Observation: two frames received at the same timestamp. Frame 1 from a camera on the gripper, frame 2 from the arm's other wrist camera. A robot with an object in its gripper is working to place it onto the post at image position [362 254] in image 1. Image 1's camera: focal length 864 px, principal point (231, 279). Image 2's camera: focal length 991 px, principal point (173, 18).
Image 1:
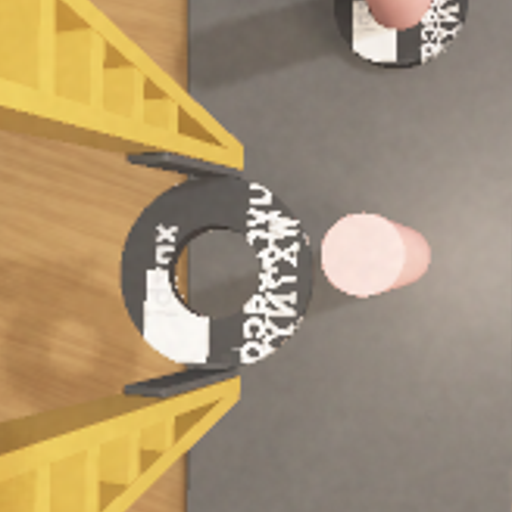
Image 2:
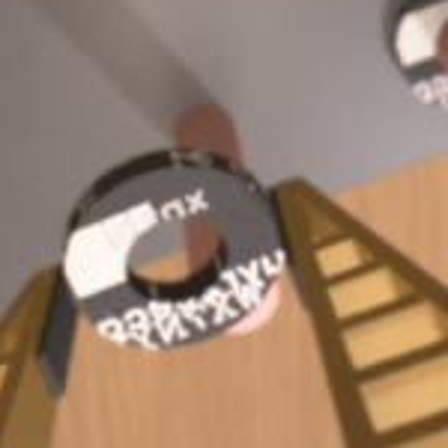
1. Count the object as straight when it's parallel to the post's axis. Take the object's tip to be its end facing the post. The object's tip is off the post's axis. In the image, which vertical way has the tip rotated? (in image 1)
Down
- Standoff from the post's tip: 11 mm
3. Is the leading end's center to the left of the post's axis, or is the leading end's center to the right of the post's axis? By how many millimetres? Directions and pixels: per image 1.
18 mm left
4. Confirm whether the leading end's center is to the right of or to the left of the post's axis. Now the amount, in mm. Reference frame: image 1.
18 mm left
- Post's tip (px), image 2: (234, 296)
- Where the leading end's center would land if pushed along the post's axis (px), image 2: (166, 196)
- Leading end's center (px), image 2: (169, 238)
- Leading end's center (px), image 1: (220, 274)
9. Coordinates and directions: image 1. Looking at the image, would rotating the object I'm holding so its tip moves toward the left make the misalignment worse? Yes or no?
Yes
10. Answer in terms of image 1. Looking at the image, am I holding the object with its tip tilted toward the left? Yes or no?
Yes
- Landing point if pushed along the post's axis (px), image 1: (241, 273)
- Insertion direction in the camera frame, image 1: [0.29, -0.02, 0.96]
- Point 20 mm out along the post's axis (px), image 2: (252, 392)
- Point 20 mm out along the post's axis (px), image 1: (339, 253)
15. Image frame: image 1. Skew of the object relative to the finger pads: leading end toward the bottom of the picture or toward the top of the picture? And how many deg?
4.7° down
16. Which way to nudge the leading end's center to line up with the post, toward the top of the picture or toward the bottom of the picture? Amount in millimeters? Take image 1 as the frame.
3 mm up
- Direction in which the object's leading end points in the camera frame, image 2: [-0.17, -0.39, 0.91]
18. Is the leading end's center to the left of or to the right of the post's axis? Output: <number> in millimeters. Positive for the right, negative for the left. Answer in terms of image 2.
-7
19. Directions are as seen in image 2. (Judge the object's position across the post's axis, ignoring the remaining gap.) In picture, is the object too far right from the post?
No
